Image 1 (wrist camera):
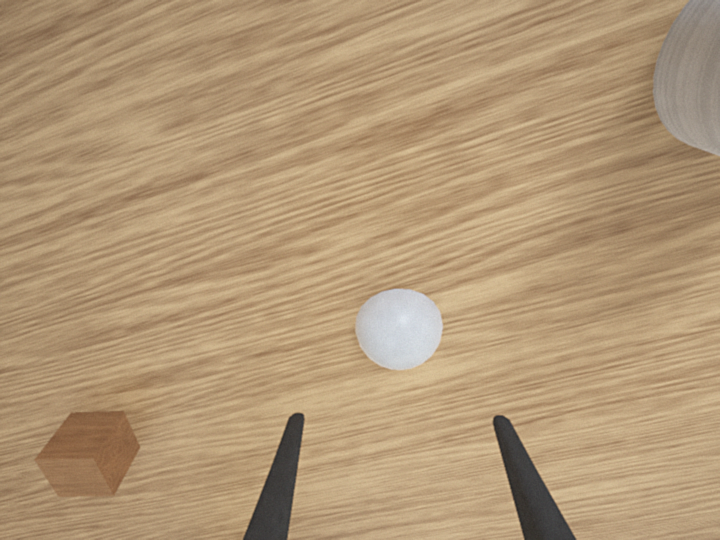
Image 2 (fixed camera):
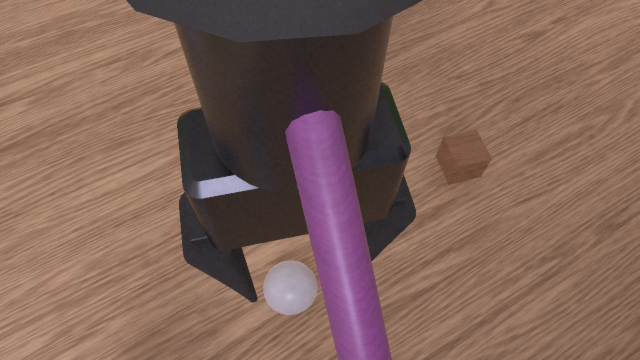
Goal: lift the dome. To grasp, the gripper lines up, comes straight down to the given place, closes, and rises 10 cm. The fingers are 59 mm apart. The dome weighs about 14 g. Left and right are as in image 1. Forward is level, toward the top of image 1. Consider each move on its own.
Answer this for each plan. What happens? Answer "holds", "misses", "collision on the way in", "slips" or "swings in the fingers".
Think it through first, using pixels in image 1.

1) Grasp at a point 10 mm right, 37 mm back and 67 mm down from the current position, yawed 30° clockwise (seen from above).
Open fingertips: (355, 339) and (456, 386)
Their height above the table: 19 mm
Way in: clear.
The fingers overlap it by 3 mm from their tips.
They meet a corner or a slope.
That's too steep for friction to hold.
Answer: slips

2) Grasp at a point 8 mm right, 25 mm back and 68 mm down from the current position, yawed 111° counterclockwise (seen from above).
Open fingertips: (384, 294) and (422, 386)
Their height above the table: 18 mm
Way in: clear.
The fingers overlap it by 4 mm from their tips.
They meet a corner or a slope.
That's too steep for friction to hold.
Answer: slips
